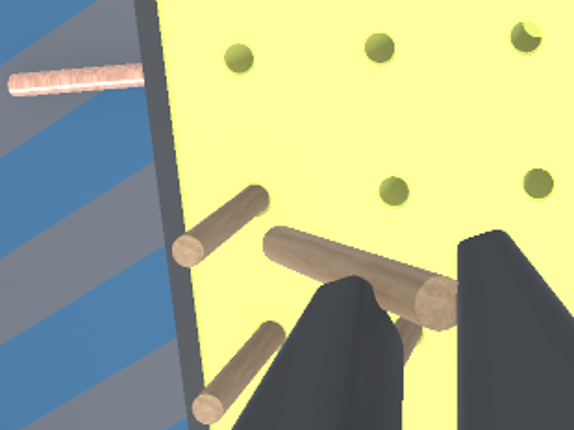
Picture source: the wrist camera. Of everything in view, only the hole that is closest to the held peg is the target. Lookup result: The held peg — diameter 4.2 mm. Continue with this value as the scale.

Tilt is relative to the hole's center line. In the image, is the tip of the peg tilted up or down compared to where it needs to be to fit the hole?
down
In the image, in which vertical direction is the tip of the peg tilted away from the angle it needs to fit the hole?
Down
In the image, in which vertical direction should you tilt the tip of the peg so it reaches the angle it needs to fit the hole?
Up
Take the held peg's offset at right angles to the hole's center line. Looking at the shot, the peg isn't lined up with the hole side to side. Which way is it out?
Left
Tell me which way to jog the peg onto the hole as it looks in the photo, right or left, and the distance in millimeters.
Right, 4 millimeters
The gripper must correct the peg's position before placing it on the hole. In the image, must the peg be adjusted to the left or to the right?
To the right
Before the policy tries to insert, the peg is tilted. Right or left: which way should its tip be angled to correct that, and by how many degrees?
Right, 31 degrees
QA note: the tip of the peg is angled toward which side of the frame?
Left
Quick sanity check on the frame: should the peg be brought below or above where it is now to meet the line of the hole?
Below
